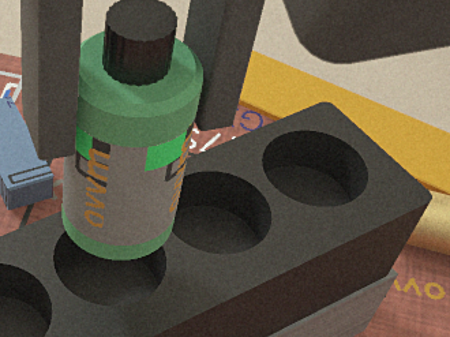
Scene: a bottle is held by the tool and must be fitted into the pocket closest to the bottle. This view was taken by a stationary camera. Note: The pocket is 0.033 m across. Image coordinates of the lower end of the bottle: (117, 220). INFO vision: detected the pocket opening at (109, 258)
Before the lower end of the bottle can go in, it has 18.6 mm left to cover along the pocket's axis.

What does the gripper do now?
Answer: It's lined up and straight, so push it straight in.
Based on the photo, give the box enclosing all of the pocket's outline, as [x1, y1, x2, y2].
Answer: [53, 215, 166, 305]
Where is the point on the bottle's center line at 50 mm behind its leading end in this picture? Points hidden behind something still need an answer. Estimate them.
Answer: (134, 79)
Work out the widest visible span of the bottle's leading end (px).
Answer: 96 px
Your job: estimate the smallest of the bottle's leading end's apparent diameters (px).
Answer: 73 px
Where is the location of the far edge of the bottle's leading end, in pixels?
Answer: (121, 184)
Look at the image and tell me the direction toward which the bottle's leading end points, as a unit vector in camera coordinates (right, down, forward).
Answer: [0.01, 0.61, 0.79]
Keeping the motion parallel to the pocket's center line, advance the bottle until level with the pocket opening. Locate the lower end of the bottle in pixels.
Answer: (111, 260)
